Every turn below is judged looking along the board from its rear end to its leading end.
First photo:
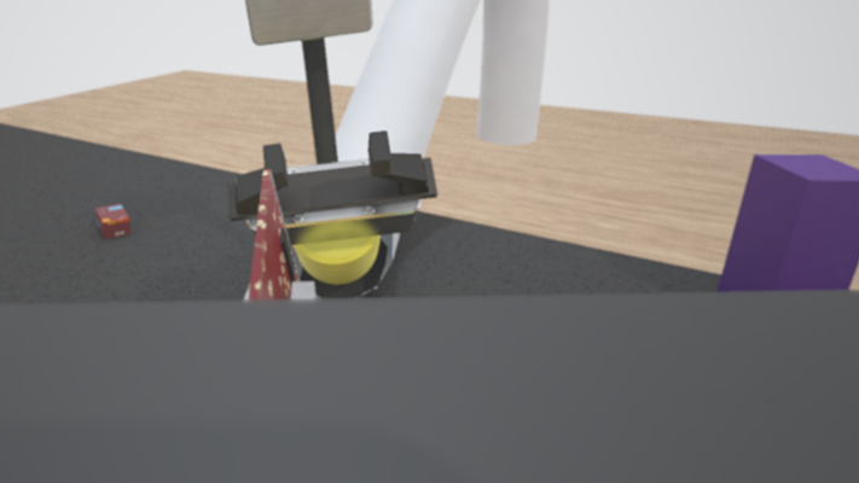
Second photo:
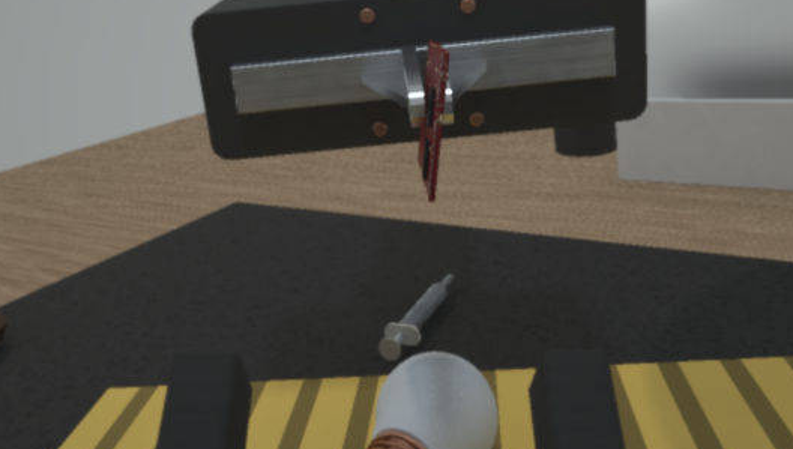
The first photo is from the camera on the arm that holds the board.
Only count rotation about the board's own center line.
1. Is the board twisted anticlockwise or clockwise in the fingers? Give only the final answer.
Anticlockwise
